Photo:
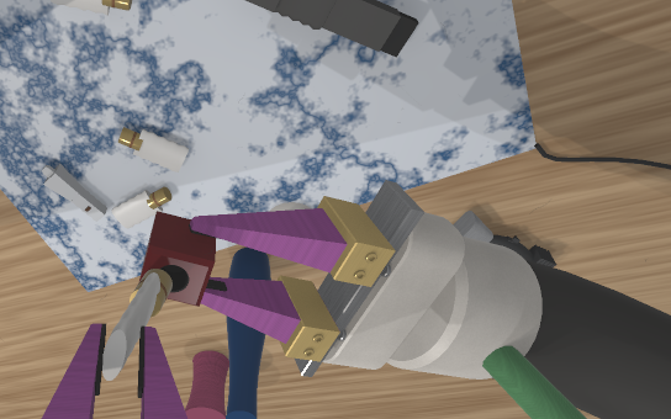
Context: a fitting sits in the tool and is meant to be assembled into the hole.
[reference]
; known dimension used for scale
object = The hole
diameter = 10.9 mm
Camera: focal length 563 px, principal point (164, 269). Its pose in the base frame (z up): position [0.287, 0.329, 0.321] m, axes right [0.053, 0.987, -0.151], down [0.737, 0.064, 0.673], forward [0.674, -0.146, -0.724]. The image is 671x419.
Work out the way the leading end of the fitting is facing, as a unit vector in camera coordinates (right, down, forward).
[0.27, -0.45, 0.85]
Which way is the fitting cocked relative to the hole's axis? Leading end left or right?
right
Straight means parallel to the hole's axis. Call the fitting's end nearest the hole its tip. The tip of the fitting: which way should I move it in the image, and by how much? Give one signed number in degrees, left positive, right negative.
11°
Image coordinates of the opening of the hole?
(172, 278)
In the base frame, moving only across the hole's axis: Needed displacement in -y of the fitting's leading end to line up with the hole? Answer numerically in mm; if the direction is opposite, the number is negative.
-4.8
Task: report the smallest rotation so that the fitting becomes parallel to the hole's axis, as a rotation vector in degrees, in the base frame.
[-10, 7, -2]
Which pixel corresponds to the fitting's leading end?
(158, 281)
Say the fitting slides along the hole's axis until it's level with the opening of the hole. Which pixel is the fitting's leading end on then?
(158, 279)
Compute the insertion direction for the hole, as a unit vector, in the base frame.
[0.14, -0.06, -0.99]
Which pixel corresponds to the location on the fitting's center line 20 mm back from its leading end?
(140, 311)
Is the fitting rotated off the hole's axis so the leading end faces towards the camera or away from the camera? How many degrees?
5 degrees away
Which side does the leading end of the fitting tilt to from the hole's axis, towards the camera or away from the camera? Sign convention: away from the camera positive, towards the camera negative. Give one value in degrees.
5
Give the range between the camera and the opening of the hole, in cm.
19.4 cm
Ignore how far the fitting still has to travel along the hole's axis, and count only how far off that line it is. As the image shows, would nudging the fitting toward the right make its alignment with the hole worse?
No
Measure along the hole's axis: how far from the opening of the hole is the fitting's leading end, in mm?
1.2 mm
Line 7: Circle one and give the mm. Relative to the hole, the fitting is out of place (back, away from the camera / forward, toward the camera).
Back, away from the camera, 1.3 mm
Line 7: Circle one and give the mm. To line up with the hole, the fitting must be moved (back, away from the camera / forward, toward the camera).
Forward, toward the camera, 1.3 mm
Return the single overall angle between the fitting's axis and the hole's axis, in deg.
12
